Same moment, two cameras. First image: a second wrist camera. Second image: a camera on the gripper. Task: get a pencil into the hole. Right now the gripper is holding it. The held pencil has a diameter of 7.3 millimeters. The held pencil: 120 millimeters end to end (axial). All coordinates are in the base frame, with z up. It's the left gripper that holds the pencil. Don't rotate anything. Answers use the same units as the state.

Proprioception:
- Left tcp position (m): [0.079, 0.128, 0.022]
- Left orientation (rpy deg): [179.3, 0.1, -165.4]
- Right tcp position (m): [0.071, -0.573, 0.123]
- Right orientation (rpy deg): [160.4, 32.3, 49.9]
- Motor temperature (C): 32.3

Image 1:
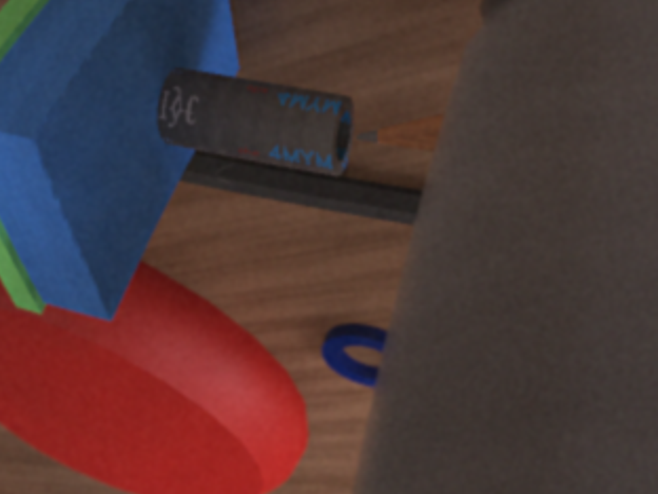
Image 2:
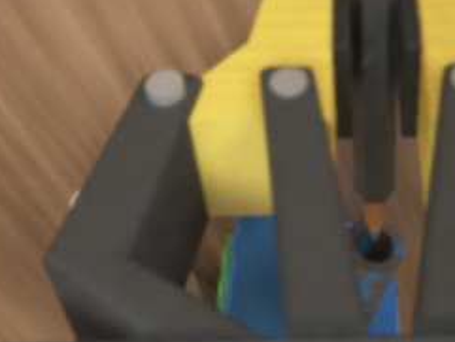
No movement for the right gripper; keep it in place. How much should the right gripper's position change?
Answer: [0.000, 0.000, 0.000]
